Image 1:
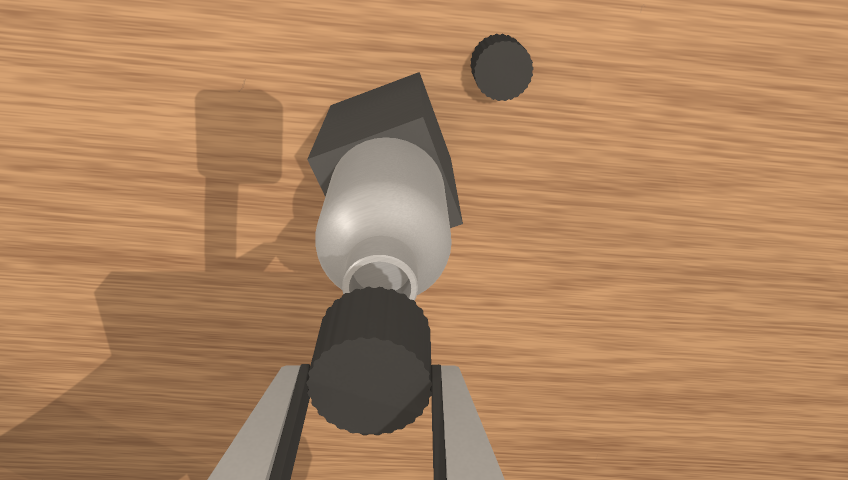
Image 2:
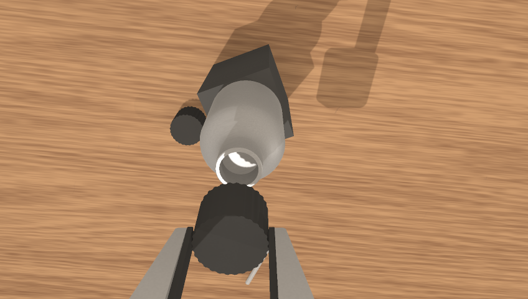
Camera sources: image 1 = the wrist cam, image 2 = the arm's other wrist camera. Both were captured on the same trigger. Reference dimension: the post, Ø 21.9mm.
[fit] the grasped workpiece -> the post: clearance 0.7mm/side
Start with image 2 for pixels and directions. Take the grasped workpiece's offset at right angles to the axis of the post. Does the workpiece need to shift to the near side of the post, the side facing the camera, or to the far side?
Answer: near
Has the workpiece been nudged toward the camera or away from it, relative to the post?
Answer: Away from it
